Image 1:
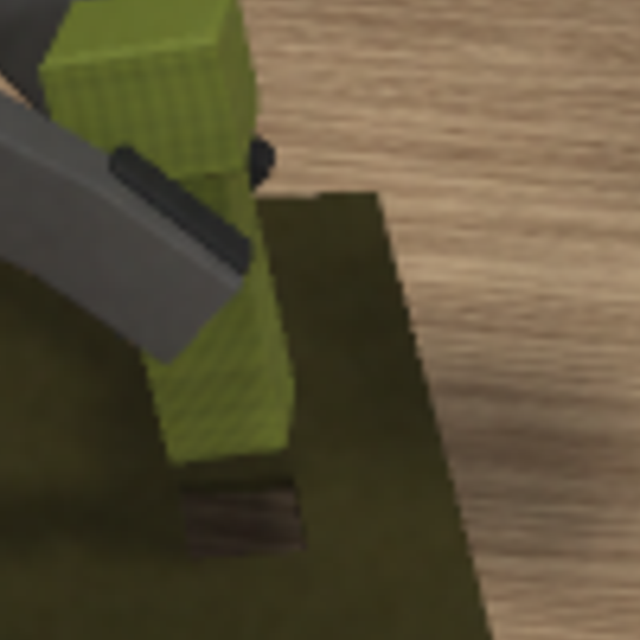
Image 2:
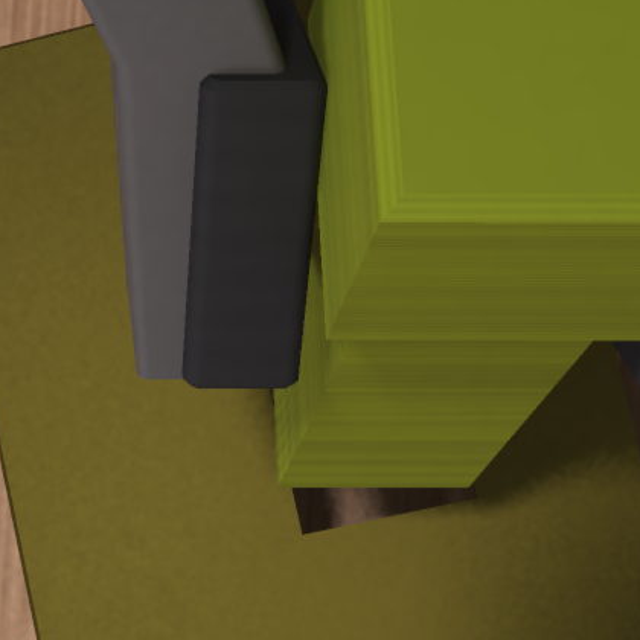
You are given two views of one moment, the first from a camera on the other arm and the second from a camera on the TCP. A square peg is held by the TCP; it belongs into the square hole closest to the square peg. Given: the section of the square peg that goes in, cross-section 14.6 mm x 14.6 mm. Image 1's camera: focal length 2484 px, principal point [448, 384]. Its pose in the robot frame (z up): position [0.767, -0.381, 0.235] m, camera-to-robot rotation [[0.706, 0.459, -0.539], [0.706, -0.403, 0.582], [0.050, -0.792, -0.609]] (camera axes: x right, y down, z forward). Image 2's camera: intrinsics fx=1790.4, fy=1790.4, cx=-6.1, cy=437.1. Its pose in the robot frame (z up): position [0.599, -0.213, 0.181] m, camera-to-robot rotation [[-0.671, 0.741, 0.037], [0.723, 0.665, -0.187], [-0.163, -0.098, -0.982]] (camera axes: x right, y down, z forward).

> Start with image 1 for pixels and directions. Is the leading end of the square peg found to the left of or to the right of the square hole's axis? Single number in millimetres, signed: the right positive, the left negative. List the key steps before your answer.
Lower end at [235, 429], square hole at [242, 516]
Gap along the axis ≈ 15.1 mm
Pushed straight in, it lands at [235, 520]
Its miss has a component of 7.6 px to the left
Scale that way ≈ 7.73 px/mm
Offset = 7.6 / 7.73 = 1.0 mm
Answer: -1.0
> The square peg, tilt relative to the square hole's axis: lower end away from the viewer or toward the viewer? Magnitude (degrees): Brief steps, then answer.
If it were straight, the square peg would be seen about 51° from end-on
It's seen about 62° from end-on
Its tail end leans 62 - 51 = 11° away from the viewer, so its lower end points toward the viewer
Answer: toward, 11 deg
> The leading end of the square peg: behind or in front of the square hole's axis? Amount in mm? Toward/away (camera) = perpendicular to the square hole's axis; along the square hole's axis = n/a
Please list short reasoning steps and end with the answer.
Lower end at [235, 429], square hole at [242, 516]
Gap along the axis ≈ 15.1 mm
Pushed straight in, it lands at [235, 520]
Its miss has a component of 3.9 px toward the viewer
Scale that way ≈ 5.03 px/mm
Offset = 3.9 / 5.03 = 0.8 mm
Answer: in front, 0.8 mm
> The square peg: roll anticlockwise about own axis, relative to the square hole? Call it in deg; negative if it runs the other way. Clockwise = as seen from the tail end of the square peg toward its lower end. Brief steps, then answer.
Across its lower end, its midline runs from [183, 436] to [287, 423]
Matched to the square hole, that would run from [182, 441] to [287, 418]
So it's rolled about 11° clockwise
Answer: -11
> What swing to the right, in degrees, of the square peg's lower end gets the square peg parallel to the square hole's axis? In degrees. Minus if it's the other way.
-11
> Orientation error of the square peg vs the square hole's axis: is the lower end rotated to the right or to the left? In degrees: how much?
right, 11 deg
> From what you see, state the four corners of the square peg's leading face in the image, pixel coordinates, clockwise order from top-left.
[189, 410], [291, 397], [282, 450], [176, 463]
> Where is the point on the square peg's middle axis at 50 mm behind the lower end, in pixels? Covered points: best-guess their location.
[148, 61]
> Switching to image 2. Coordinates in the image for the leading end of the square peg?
[365, 400]
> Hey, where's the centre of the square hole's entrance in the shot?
[369, 431]
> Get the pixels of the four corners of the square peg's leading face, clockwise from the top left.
[276, 320], [445, 320], [458, 482], [284, 482]
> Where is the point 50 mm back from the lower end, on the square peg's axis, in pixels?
[547, 80]
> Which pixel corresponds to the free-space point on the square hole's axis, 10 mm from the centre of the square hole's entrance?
[374, 418]
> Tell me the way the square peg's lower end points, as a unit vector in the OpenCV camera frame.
[0.01, 0.31, 0.95]
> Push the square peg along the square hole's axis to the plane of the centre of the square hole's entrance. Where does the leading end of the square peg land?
[358, 421]
